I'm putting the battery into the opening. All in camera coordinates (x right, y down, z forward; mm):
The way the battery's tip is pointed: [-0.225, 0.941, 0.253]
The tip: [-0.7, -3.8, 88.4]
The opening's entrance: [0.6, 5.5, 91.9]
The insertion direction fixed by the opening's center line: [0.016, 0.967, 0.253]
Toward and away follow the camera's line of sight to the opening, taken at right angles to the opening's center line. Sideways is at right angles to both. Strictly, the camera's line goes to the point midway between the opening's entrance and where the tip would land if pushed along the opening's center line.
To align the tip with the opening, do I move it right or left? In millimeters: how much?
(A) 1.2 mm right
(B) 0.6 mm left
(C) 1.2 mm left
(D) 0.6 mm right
A
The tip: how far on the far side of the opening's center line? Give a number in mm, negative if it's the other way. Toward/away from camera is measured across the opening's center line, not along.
-1.0
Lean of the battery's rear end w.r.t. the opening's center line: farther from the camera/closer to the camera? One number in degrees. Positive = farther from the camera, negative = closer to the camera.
0
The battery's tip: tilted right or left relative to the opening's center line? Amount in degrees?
left, 14 deg
